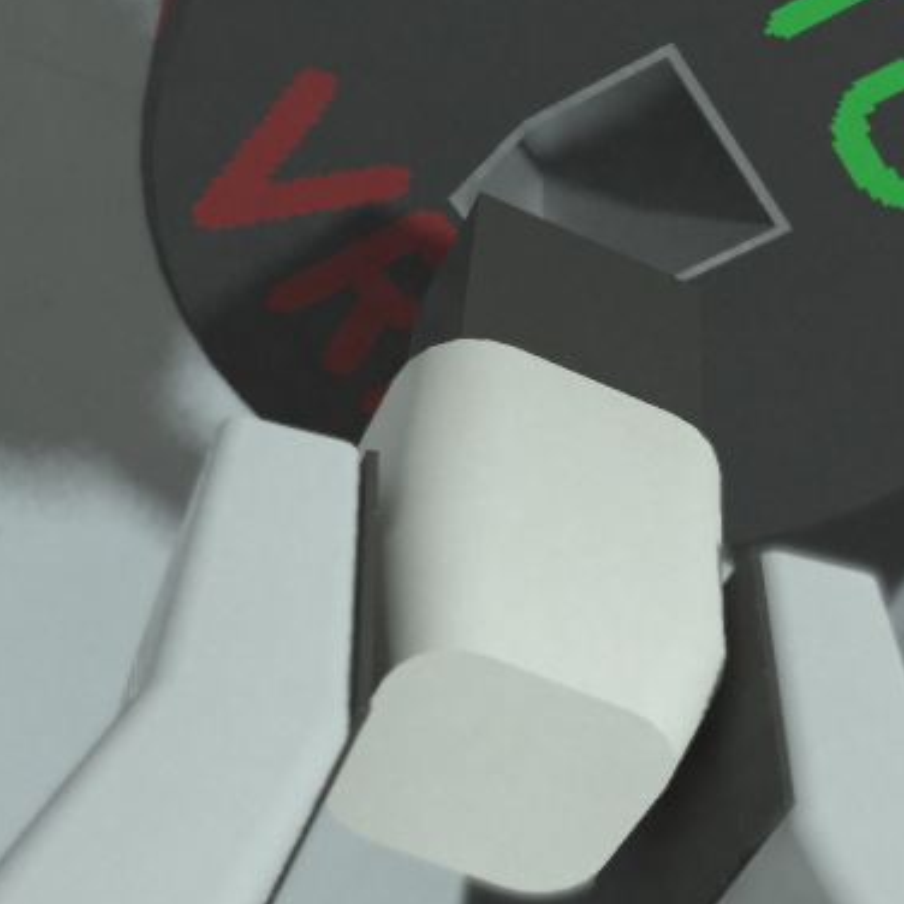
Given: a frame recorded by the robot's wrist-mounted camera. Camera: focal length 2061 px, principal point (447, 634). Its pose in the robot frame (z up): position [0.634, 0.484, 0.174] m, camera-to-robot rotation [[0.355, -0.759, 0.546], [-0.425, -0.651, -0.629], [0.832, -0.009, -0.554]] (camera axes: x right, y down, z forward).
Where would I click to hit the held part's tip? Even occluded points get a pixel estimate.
(534, 335)
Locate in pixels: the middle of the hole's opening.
(611, 200)
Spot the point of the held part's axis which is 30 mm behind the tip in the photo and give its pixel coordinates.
(504, 689)
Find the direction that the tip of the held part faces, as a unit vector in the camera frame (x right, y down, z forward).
[0.08, -0.67, 0.74]
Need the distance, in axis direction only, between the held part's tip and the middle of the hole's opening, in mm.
9.0 mm
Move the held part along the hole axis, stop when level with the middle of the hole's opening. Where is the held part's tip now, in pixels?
(531, 239)
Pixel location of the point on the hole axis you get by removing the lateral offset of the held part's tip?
(618, 296)
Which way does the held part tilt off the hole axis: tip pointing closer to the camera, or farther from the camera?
farther
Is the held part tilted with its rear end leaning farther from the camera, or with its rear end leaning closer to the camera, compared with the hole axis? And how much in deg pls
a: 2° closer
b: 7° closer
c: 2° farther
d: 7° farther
b
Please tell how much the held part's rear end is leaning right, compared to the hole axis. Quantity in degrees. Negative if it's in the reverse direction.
-3
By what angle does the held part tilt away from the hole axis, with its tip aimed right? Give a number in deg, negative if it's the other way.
3
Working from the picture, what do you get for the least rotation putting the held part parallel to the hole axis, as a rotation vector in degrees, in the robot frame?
[3, 1, 7]
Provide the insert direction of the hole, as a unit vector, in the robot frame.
[0.93, 0.07, -0.35]
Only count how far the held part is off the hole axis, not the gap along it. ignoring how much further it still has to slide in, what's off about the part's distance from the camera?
it's too far
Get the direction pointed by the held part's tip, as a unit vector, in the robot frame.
[0.94, -0.06, -0.34]
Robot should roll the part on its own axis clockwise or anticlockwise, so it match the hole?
clockwise
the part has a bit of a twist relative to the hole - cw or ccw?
ccw
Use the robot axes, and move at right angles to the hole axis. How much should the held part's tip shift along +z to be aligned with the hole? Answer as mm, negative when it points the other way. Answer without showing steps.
5.2
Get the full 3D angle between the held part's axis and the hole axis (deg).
7°
